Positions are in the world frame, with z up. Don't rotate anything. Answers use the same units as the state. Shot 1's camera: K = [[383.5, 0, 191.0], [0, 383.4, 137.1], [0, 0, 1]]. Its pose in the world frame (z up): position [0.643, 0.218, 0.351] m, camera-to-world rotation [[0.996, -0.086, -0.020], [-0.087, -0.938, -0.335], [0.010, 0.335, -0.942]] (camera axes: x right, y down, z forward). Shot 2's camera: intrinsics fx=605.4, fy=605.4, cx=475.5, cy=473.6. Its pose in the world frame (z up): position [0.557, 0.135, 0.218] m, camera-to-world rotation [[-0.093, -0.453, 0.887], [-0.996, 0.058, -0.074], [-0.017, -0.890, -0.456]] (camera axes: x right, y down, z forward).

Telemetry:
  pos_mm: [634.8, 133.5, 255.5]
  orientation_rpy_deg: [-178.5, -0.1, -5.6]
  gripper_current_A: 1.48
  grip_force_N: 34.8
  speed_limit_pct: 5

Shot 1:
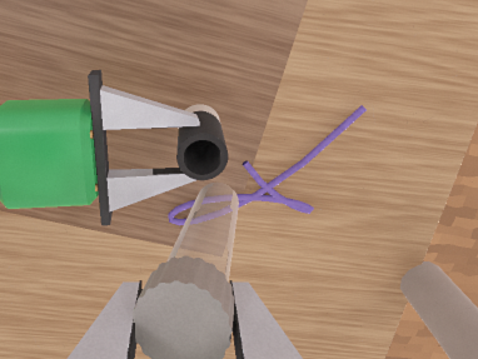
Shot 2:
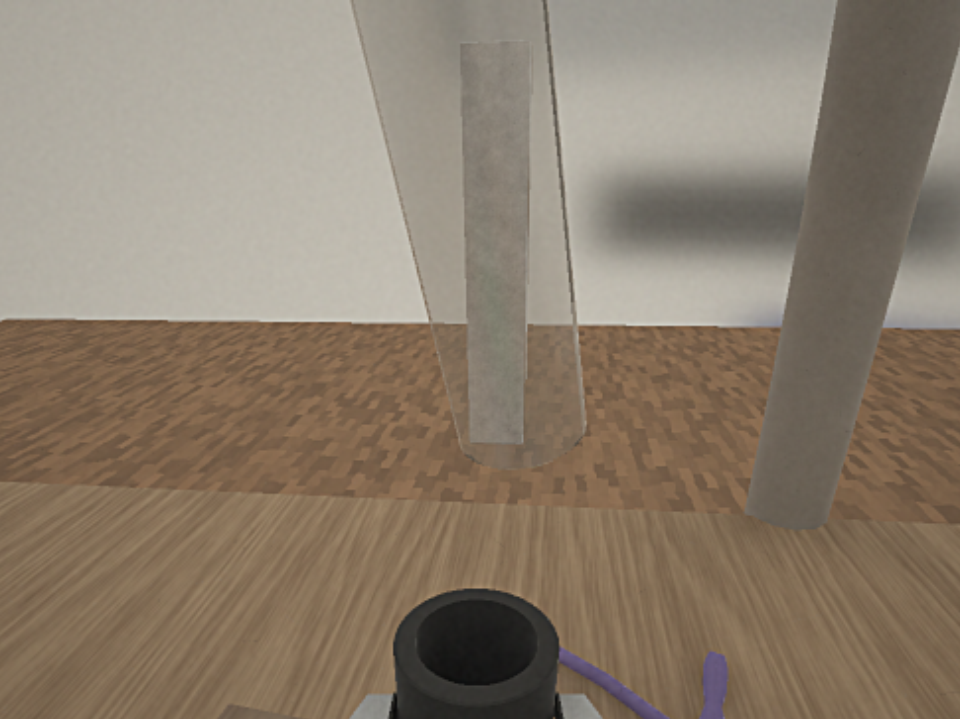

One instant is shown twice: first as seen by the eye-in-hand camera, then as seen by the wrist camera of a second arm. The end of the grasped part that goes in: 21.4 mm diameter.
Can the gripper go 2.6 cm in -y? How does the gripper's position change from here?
[0.0, -26.0, 0.0]

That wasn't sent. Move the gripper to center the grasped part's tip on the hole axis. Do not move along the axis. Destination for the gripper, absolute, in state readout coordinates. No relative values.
[628.9, 141.6, 255.7]
